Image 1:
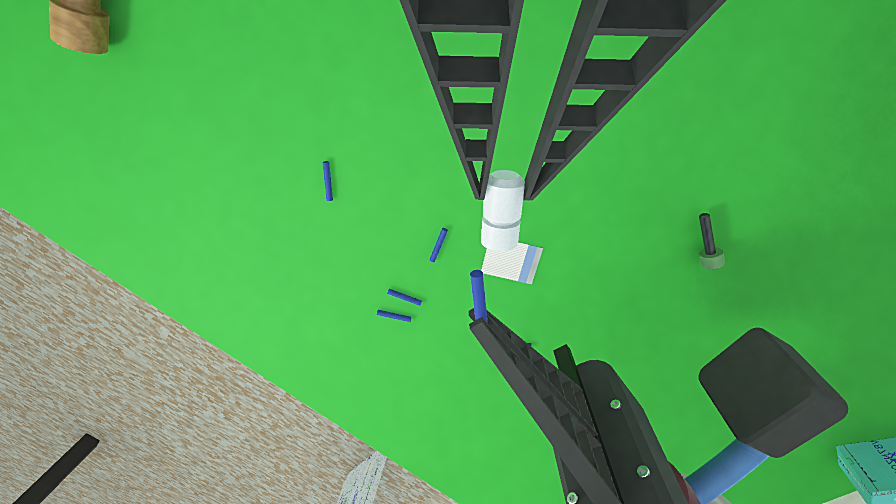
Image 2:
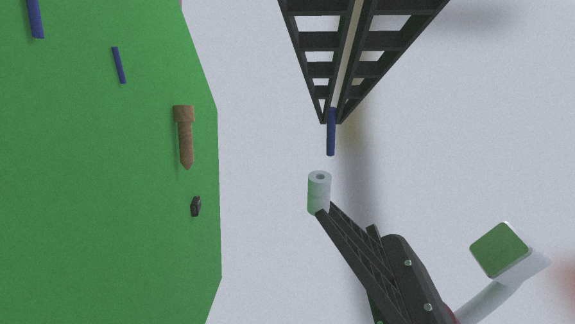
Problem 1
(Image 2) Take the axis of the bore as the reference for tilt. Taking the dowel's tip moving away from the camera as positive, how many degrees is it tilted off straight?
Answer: 9°

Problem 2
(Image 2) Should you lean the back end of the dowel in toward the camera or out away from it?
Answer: away

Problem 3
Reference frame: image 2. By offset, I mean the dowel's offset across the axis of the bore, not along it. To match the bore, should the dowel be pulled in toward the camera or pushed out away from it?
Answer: Pulled in

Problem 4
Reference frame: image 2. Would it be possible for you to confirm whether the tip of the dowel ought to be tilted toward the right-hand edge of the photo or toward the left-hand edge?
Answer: It ought to be tilted toward the left-hand edge.

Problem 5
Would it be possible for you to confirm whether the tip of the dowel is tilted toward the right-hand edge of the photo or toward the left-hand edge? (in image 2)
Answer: It is tilted toward the right-hand edge.

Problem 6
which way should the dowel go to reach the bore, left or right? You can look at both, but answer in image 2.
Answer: left

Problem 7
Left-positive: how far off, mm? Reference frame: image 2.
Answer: -4.7 mm
